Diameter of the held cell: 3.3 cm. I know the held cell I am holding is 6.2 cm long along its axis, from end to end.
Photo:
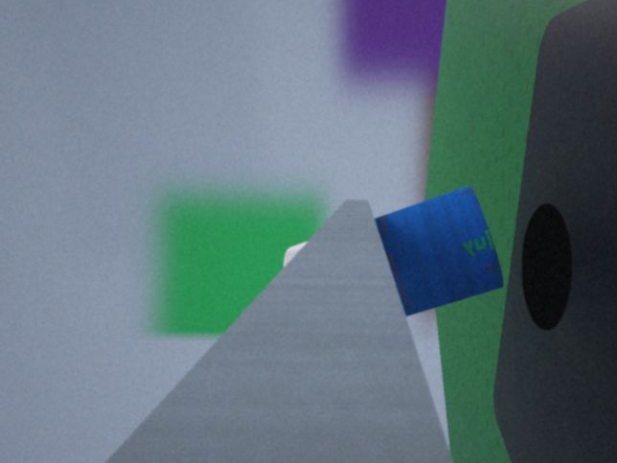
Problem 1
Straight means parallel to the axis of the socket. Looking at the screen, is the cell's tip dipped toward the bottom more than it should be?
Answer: No
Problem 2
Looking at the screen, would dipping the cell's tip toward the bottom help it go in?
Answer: Yes
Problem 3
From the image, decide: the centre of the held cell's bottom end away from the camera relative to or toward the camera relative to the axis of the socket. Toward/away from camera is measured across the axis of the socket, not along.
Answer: Away
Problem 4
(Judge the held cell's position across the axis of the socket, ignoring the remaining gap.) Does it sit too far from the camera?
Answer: Yes.
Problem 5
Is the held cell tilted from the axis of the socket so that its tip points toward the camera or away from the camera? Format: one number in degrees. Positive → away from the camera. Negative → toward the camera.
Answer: -10
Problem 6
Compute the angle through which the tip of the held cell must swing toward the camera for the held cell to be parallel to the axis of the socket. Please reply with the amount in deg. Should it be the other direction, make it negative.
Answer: -10
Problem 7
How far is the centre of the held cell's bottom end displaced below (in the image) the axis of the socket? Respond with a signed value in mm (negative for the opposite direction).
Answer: -9
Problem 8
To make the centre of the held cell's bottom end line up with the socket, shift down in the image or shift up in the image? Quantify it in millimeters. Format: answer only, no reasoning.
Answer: 9 mm down
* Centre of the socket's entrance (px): [542, 266]
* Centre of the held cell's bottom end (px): [486, 236]
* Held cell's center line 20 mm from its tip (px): [424, 256]
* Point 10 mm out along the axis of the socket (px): [506, 266]
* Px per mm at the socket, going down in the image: 3.6
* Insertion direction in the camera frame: [1.00, 0.02, 0.01]
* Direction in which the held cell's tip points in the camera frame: [0.94, -0.31, -0.15]
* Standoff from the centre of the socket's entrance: 12 mm
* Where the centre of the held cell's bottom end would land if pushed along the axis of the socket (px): [525, 236]
